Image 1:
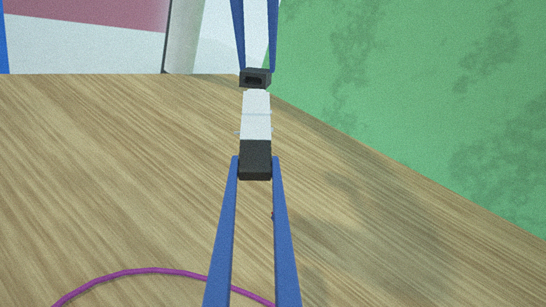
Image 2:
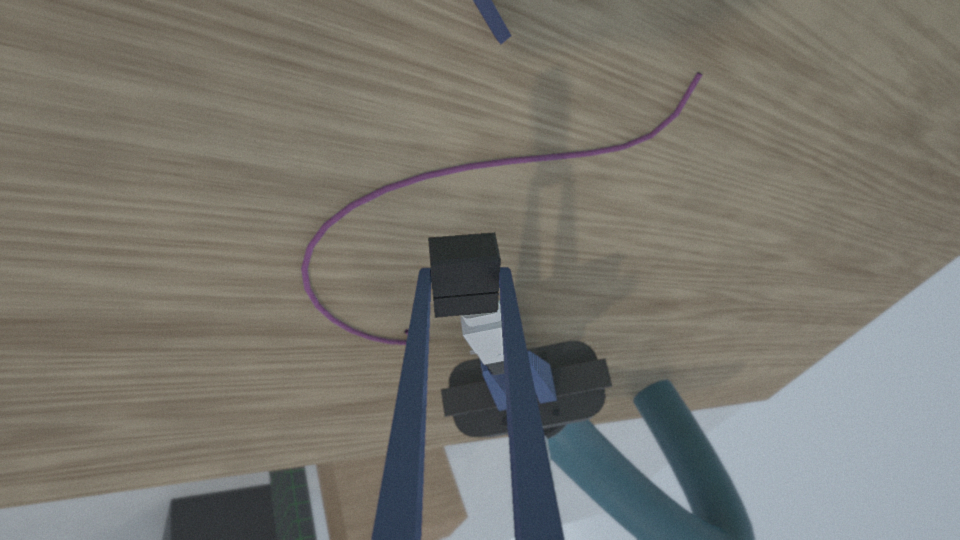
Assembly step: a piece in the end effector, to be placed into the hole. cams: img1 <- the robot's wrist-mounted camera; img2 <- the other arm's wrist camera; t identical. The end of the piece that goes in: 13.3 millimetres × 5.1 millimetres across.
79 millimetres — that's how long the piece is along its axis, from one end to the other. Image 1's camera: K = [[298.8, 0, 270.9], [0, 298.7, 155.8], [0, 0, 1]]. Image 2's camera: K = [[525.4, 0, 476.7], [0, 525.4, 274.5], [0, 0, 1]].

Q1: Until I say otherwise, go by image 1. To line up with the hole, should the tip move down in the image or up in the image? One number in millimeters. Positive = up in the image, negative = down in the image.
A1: +5.4
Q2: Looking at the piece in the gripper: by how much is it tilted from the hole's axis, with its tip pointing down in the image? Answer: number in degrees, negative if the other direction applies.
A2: -17
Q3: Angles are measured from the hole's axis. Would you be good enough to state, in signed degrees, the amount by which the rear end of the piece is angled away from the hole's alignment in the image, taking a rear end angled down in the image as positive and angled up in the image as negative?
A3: +17°
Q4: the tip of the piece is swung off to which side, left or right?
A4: left
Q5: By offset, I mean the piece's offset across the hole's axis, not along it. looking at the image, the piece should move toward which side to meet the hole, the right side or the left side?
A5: the left side
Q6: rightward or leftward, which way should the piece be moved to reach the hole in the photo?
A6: leftward
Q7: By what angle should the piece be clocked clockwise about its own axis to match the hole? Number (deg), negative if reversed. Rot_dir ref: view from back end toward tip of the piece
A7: 0
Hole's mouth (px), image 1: [252, 80]
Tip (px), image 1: [256, 92]
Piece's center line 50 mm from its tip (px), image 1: [255, 138]
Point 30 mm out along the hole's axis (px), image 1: [240, 89]
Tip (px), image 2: [480, 309]
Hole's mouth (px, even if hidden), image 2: [464, 301]
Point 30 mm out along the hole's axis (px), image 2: [465, 354]
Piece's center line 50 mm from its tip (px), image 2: [500, 350]
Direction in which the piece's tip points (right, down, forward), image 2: [-0.17, -0.40, -0.90]
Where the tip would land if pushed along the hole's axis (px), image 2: [480, 287]
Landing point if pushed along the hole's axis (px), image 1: [260, 88]
